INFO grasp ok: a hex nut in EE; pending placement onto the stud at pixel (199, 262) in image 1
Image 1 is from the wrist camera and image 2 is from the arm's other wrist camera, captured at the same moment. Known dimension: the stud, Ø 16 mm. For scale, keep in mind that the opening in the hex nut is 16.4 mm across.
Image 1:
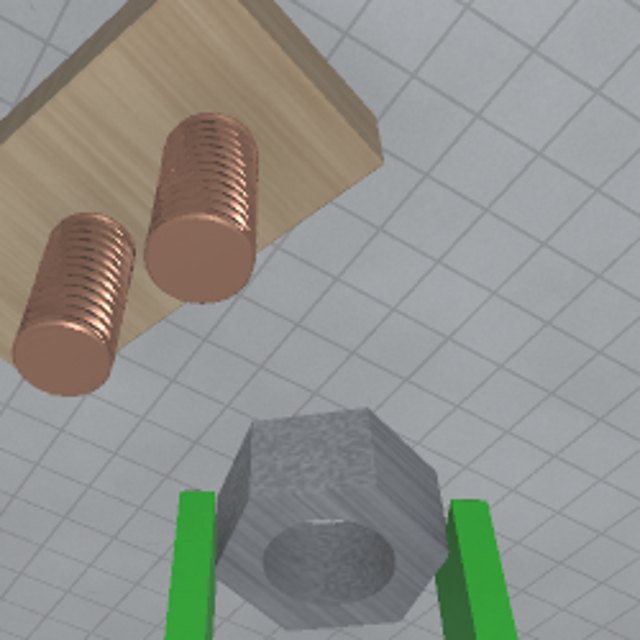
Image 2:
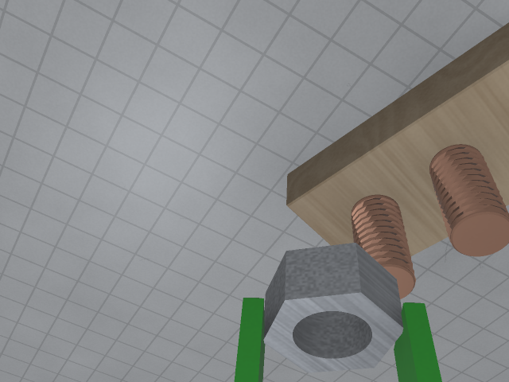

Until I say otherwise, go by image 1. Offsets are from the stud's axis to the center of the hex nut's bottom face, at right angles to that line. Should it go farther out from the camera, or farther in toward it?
Farther in toward the camera, 22 mm.
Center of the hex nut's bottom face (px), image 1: [324, 482]
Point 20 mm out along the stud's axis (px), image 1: [188, 356]
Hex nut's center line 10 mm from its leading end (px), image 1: [327, 541]
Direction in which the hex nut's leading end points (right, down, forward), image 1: [0.06, -0.59, 0.81]
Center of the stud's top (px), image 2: [386, 285]
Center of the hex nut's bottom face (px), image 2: [329, 285]
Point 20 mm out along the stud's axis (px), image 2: [396, 345]
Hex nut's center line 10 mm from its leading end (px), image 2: [331, 321]
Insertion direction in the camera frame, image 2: [0.06, -0.62, 0.79]
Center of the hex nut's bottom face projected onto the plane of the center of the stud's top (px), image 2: [326, 224]
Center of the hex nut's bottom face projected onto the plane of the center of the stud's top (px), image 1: [319, 380]
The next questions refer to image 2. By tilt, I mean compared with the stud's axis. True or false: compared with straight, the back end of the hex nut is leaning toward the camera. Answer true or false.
false
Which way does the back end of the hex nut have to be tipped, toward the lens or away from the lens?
Toward the lens
